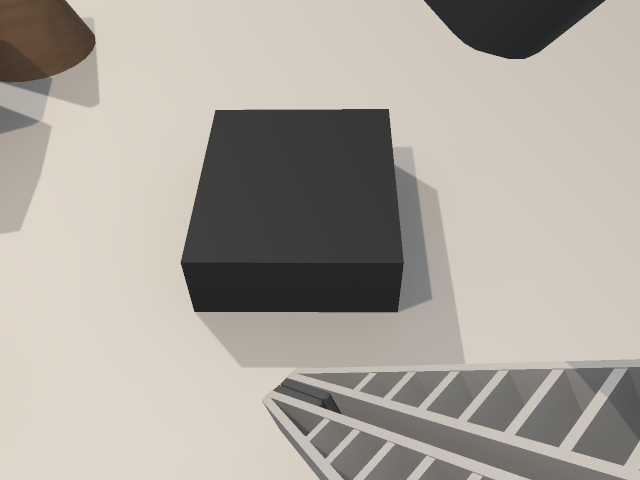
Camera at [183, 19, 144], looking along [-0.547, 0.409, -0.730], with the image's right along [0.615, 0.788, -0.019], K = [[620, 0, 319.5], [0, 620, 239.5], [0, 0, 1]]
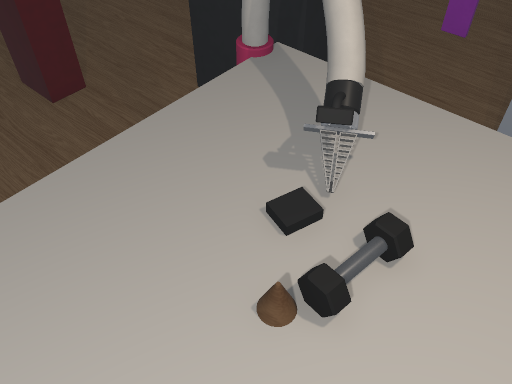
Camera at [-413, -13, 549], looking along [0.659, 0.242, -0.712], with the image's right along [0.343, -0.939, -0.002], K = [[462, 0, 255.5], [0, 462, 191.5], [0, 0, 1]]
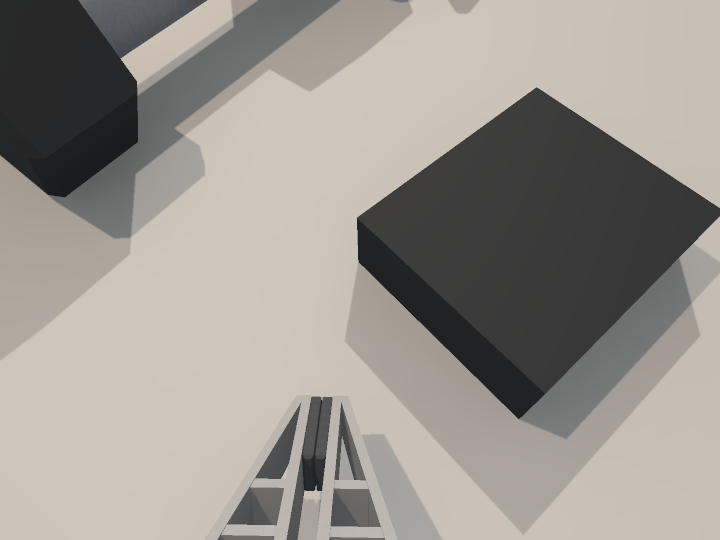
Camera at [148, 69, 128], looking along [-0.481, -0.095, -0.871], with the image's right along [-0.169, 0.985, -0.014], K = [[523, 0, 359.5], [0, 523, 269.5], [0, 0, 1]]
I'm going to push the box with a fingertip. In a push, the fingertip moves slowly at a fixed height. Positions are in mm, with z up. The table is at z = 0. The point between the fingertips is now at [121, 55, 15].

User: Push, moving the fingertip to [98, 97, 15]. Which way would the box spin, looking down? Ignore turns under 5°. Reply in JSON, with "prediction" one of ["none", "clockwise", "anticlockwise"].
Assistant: {"prediction": "anticlockwise"}

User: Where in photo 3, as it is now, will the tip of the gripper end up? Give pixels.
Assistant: [523, 343]

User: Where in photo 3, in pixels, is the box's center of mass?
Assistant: [528, 238]

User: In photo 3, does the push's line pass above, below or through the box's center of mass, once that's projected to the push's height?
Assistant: Below it

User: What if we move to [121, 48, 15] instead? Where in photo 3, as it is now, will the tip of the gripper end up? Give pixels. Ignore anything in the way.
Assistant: [291, 403]

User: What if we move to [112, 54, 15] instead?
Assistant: [325, 369]
